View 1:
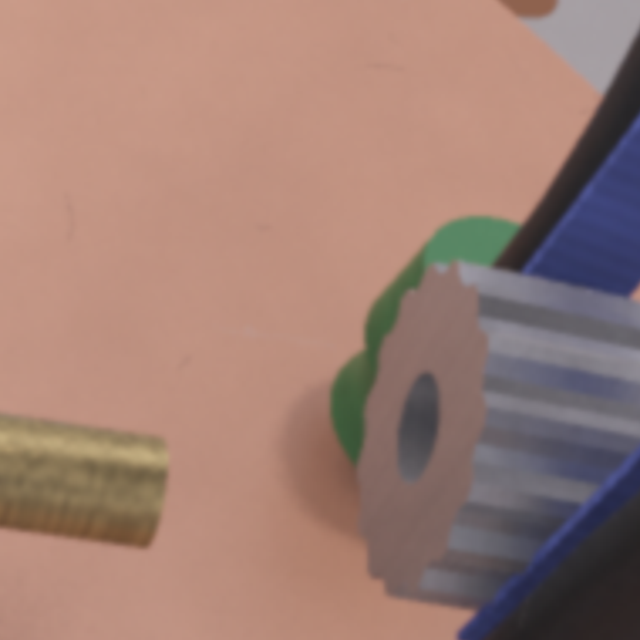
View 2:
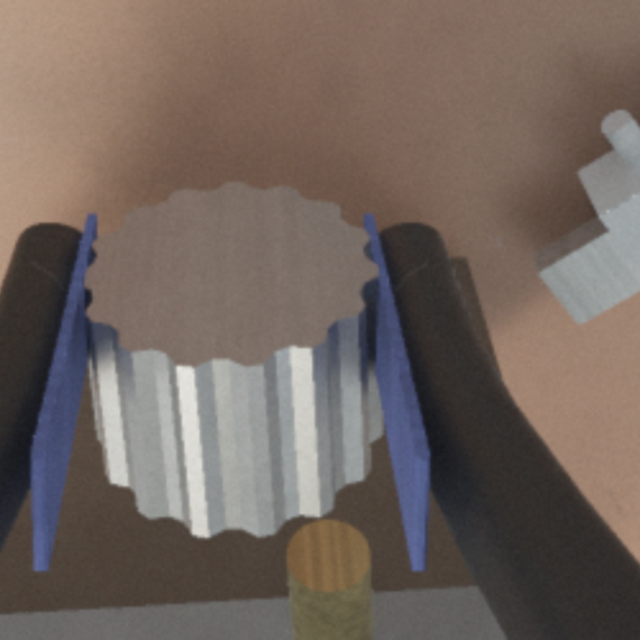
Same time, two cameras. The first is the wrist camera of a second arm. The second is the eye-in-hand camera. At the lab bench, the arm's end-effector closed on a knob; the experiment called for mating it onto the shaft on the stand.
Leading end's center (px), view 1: [417, 427]
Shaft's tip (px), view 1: [153, 492]
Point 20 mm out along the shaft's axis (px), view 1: [393, 528]
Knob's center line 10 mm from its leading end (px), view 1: [527, 448]
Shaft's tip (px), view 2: [328, 554]
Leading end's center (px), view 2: [240, 420]
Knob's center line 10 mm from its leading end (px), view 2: [233, 334]
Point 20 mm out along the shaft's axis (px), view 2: [318, 402]
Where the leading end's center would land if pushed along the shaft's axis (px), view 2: [255, 587]
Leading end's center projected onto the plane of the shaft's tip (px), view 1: [162, 386]
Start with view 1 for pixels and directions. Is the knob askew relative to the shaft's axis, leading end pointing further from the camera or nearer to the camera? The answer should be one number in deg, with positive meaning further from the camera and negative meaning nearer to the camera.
-0.5
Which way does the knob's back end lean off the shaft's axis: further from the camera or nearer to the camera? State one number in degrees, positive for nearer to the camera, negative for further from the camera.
-0.5
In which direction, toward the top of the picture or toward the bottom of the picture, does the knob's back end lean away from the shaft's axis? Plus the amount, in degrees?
Down, 1.1°
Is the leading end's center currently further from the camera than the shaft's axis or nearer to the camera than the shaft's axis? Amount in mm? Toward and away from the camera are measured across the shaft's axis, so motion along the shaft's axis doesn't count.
Further, 2 mm
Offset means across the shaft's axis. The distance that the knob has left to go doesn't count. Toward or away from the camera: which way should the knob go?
Toward the camera
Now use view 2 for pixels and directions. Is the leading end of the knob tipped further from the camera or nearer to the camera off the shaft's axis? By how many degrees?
Nearer, 1.1°
